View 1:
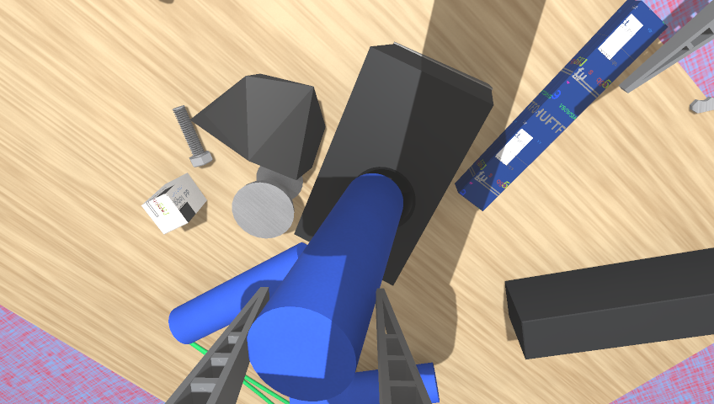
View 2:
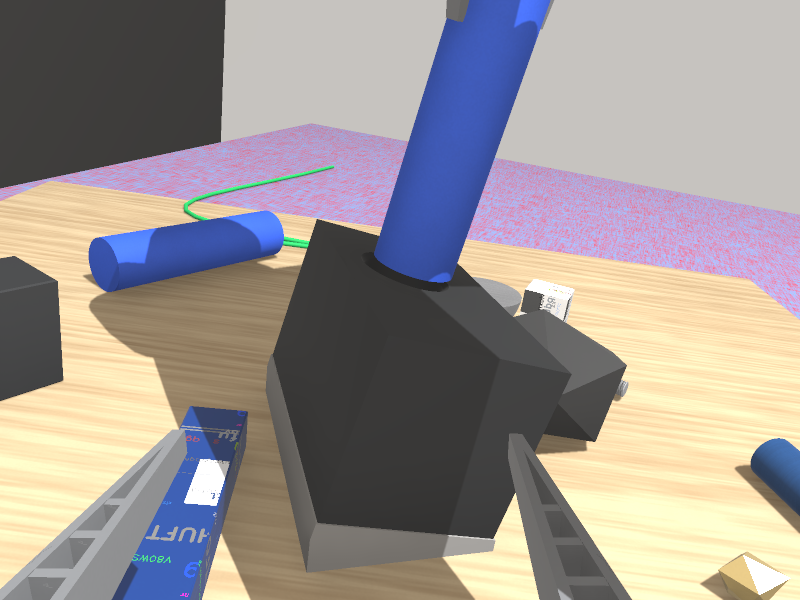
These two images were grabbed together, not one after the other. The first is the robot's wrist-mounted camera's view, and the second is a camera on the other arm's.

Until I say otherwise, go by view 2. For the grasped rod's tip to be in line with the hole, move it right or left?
left

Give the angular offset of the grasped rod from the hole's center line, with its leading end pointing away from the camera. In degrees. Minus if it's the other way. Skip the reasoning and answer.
2.5

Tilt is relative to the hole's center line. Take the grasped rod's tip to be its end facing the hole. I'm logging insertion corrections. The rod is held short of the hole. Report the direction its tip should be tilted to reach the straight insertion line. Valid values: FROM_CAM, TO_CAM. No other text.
TO_CAM

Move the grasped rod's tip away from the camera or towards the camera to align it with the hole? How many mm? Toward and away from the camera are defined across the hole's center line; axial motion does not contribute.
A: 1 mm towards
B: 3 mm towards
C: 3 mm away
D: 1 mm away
B

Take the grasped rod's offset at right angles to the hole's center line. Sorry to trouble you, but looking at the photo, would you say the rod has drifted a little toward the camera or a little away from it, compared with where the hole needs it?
away

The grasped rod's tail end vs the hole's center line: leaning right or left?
left

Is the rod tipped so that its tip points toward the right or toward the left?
Its tip points toward the right.

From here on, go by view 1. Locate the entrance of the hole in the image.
[382, 199]

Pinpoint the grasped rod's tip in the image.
[373, 201]

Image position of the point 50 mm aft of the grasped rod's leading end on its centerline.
[352, 246]

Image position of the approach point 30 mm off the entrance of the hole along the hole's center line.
[367, 222]

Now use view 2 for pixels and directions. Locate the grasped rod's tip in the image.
[413, 264]

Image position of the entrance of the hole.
[405, 271]

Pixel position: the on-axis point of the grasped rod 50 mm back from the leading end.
[459, 125]

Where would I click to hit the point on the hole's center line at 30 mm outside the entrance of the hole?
[435, 190]

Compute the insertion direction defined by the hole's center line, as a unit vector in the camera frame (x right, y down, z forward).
[-0.34, 0.89, 0.29]

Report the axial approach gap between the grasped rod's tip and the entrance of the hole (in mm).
2 mm

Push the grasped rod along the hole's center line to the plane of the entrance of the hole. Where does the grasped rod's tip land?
[411, 270]

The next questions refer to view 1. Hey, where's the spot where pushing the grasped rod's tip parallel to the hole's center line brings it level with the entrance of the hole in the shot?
[374, 200]

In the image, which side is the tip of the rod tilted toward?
Left

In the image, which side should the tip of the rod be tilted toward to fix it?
Right
